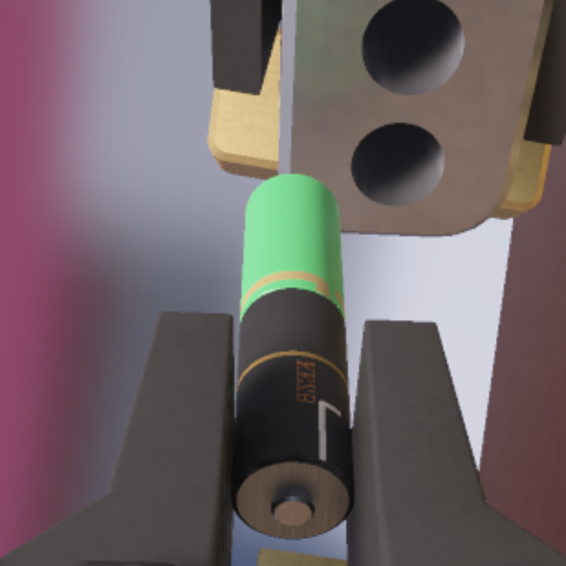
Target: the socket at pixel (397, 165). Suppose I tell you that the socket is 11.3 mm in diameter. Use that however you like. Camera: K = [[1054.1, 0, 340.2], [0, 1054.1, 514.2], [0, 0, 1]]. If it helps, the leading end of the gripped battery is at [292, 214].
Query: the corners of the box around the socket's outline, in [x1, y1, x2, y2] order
[351, 122, 444, 205]

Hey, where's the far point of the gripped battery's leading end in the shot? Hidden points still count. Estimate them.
[296, 252]

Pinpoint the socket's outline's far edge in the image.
[398, 205]

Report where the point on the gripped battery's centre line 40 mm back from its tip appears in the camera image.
[292, 468]

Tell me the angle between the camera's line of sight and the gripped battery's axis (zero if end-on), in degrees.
32 deg

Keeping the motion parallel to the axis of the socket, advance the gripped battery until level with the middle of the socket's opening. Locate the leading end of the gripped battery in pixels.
[293, 157]

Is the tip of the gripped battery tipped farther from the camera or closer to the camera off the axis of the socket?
farther

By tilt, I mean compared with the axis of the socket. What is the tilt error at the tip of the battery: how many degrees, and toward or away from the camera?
3° away from the camera

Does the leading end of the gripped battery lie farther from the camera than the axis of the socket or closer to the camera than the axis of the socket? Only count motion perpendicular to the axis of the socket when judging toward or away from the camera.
closer

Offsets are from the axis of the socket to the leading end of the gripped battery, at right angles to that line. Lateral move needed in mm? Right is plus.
12 mm

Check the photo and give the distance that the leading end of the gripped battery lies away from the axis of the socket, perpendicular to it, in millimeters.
13 mm

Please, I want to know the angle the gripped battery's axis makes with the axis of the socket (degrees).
3 deg
